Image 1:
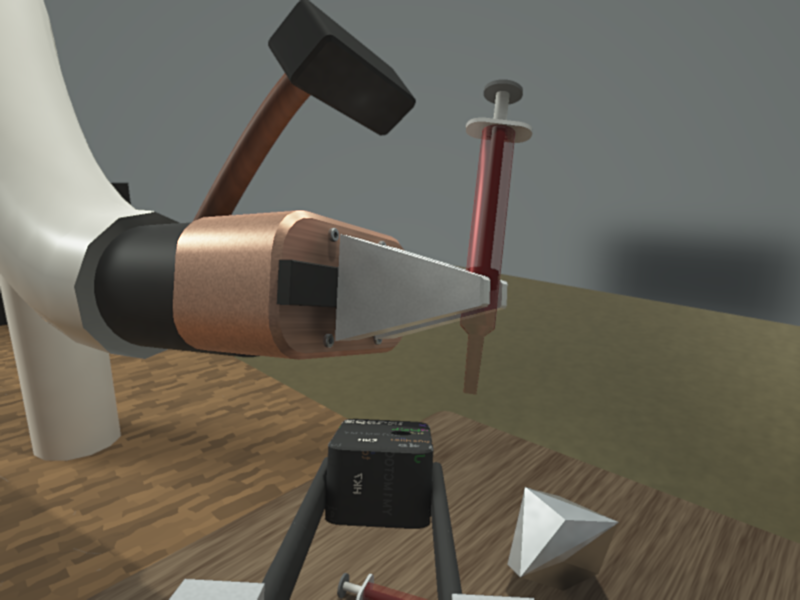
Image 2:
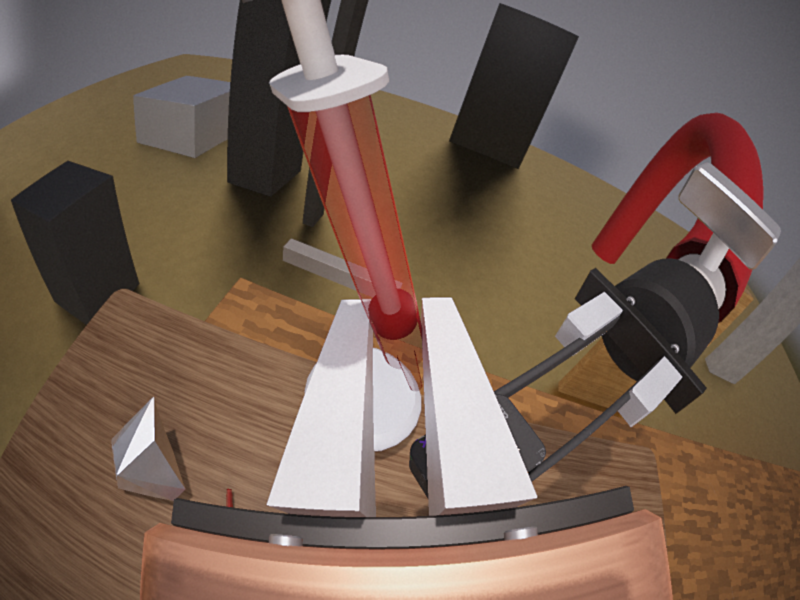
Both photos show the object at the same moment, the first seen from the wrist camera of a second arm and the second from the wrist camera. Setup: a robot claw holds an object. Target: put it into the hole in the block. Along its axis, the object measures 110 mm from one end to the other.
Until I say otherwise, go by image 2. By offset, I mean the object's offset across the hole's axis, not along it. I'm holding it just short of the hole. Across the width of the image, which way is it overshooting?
To the left.
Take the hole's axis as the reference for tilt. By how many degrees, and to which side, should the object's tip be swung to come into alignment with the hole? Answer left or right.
9 degrees, left
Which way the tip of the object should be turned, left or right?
It should be turned to the left.
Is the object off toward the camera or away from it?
away
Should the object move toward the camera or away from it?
toward
